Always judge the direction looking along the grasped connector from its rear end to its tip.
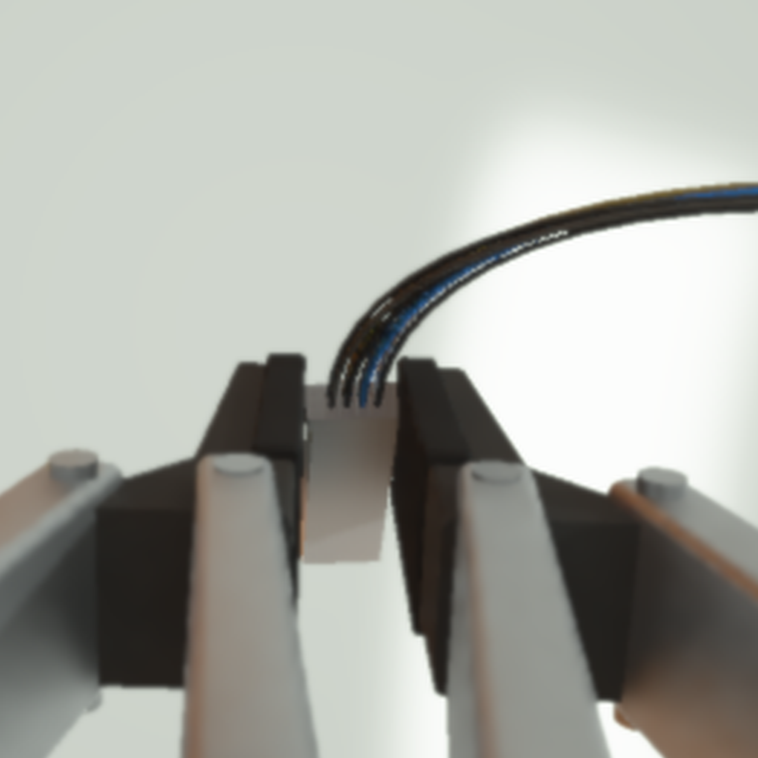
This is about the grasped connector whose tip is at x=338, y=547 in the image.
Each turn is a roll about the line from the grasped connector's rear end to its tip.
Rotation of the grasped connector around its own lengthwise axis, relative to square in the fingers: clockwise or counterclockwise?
counterclockwise
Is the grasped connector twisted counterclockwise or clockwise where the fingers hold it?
counterclockwise
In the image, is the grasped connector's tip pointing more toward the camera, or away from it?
away
